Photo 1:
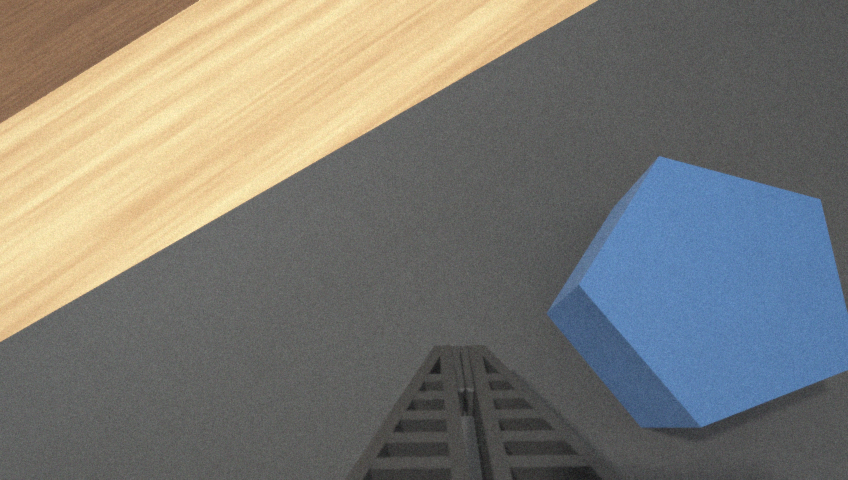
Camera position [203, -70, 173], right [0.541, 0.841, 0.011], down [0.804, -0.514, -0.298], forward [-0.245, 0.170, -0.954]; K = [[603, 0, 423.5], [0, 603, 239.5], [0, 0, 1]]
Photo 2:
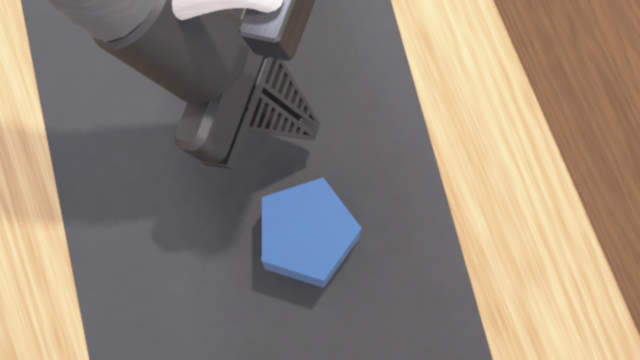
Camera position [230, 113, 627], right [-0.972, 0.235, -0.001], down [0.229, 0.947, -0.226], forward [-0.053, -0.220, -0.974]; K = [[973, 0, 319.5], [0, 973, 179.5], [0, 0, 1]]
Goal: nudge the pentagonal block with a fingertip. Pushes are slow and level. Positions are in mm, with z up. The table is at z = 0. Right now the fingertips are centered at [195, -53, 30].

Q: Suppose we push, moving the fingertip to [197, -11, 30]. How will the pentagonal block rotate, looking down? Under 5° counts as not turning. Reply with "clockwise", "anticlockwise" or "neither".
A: clockwise
